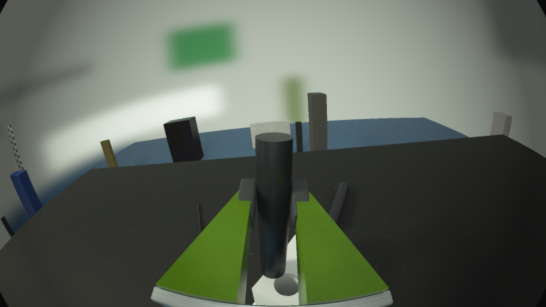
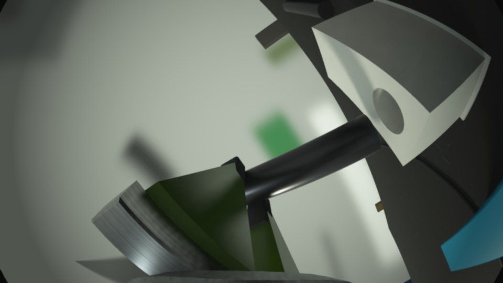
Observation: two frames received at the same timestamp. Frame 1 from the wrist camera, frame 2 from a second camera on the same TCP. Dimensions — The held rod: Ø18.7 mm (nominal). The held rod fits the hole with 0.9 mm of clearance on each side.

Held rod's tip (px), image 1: [273, 269]
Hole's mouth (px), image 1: [287, 284]
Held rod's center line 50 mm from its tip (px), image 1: [273, 221]
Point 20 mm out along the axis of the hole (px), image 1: [289, 272]
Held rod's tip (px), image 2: [371, 132]
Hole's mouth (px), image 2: [387, 111]
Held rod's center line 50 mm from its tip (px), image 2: [280, 175]
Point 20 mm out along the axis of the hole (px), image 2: [348, 135]
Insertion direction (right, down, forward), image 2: [0.84, -0.47, -0.26]
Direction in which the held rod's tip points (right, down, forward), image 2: [0.82, -0.43, -0.38]
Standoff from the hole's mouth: 5.6 mm
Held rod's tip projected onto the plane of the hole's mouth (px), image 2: [379, 126]
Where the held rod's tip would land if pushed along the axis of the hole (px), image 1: [273, 272]
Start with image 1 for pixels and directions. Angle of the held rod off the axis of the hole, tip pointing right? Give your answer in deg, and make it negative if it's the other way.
1
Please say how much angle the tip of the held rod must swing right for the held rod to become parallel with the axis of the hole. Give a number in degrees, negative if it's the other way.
-1
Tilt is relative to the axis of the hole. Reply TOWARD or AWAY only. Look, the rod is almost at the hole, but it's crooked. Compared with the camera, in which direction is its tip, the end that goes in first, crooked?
TOWARD
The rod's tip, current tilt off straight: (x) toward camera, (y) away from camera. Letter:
x
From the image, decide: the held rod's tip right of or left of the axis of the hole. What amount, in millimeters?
Left, 11.6 mm
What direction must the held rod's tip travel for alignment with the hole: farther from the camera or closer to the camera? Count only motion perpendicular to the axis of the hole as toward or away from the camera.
Closer
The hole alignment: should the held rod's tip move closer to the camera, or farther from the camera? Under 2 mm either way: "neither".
Closer
